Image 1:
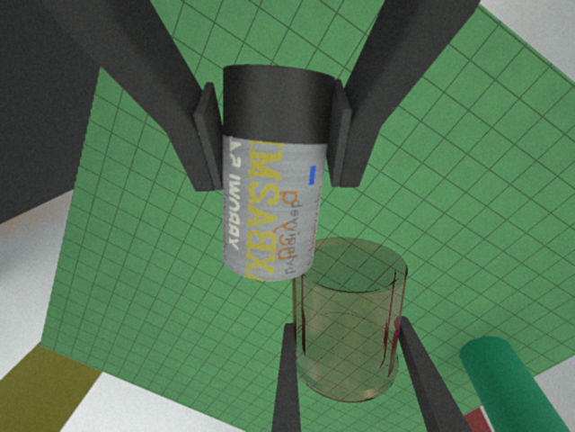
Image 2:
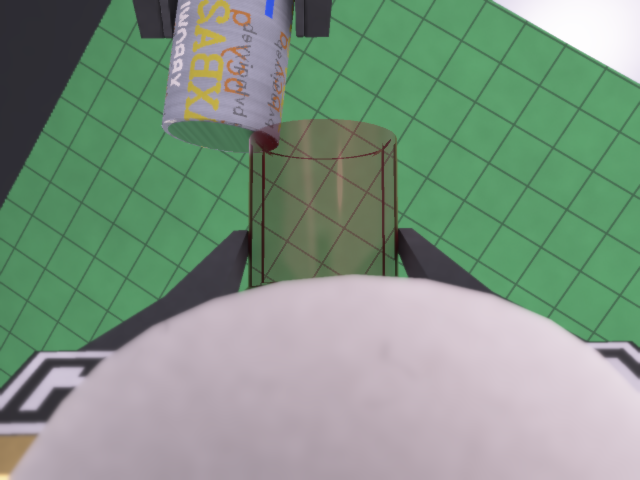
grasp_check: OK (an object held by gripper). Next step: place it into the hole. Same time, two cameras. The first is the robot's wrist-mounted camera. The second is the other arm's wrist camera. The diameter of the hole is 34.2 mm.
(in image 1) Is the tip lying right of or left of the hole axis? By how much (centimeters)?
Left, 2.92 cm

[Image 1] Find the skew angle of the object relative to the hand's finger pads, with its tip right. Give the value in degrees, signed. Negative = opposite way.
-6

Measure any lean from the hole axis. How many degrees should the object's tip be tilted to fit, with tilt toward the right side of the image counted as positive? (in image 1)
6°
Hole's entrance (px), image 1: (347, 260)
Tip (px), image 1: (268, 256)
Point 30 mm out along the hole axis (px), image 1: (352, 180)
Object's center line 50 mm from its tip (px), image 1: (277, 113)
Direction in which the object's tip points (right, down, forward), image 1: [-0.08, 0.94, 0.34]
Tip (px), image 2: (221, 138)
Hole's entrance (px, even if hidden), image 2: (323, 142)
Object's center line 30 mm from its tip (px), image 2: (233, 38)
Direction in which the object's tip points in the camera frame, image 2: [-0.10, 0.99, -0.07]
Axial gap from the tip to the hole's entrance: 0.17 cm
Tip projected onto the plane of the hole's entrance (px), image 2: (221, 144)
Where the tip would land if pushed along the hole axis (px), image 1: (268, 260)
